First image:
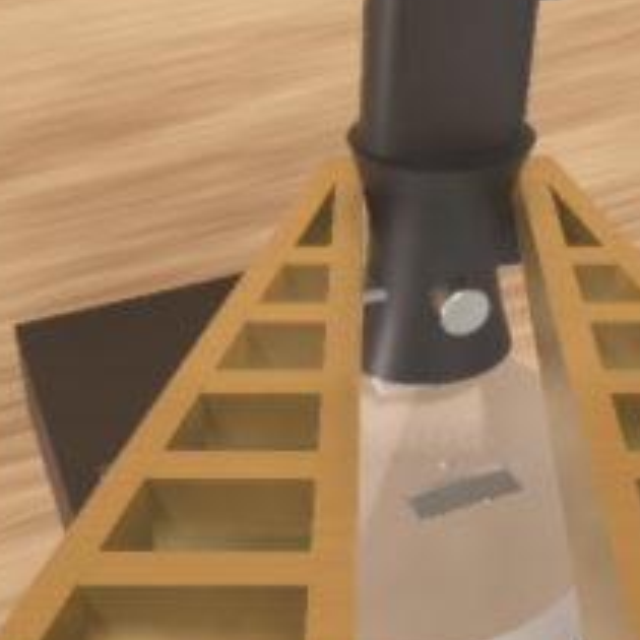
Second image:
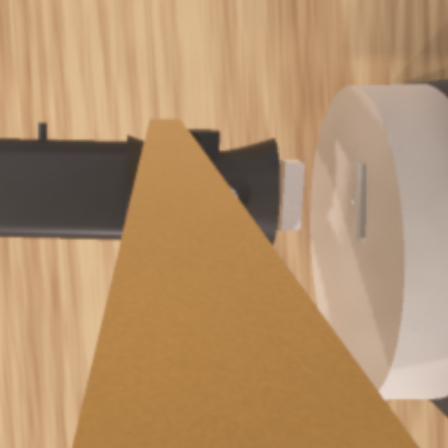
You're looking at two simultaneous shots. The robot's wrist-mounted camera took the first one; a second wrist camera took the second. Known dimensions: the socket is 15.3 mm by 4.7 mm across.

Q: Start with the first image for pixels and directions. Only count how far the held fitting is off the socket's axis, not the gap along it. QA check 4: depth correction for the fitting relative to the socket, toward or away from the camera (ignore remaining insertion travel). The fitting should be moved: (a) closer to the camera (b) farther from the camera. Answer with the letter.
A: a
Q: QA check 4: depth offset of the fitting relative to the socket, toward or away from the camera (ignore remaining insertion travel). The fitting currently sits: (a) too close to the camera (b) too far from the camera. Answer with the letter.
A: b
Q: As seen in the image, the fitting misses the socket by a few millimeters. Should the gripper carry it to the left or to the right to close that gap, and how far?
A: To the right, 6 mm
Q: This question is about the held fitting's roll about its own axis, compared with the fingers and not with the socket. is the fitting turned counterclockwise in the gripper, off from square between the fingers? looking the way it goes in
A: yes
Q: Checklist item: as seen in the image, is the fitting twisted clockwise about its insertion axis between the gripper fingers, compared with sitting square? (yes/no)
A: No
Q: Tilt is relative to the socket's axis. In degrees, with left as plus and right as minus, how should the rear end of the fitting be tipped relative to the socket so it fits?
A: +2°
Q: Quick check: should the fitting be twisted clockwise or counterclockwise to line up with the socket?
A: counterclockwise
